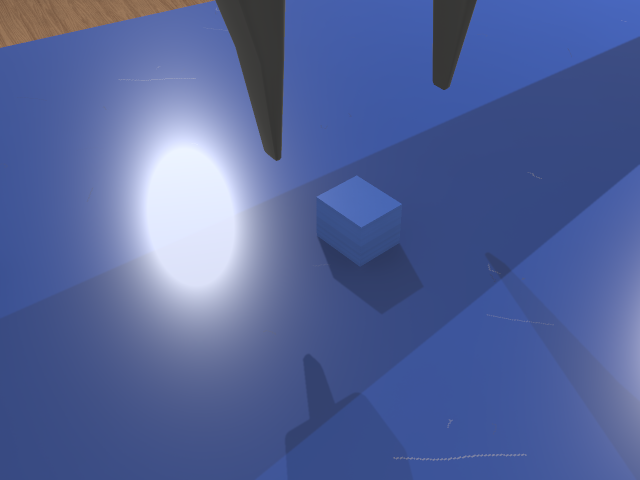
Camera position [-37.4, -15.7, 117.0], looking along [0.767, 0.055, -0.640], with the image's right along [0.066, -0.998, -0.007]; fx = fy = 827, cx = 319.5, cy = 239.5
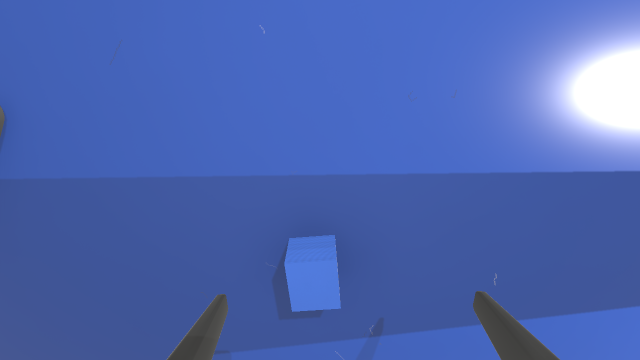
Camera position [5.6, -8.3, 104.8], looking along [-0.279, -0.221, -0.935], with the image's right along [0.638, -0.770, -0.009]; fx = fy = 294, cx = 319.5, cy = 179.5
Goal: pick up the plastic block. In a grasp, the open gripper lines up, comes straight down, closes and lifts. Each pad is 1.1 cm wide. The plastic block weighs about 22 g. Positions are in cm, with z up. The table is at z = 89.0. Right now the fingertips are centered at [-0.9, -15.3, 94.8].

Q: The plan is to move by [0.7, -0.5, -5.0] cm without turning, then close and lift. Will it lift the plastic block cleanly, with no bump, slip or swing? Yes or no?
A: No

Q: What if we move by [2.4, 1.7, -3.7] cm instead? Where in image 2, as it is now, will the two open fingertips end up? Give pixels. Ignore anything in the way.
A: [247, 204] and [455, 200]

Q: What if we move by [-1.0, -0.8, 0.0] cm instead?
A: [229, 324] and [467, 322]

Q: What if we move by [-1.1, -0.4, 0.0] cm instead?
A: [220, 321] and [459, 319]

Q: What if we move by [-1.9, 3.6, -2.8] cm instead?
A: [165, 248] and [372, 245]
